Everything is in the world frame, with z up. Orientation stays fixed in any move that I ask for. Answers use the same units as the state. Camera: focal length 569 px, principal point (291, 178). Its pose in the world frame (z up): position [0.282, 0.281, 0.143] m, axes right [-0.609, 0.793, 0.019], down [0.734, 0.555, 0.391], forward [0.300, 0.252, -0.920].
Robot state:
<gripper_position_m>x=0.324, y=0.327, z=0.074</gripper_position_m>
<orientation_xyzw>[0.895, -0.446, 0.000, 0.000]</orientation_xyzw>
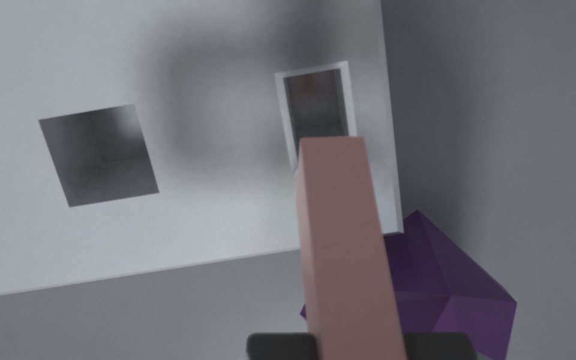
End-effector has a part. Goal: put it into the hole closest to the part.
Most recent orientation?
[0.895, -0.446, 0.000, 0.000]
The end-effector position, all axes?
x=0.324, y=0.327, z=0.074
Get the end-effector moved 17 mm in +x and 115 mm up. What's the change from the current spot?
x=0.017, y=0.000, z=0.115
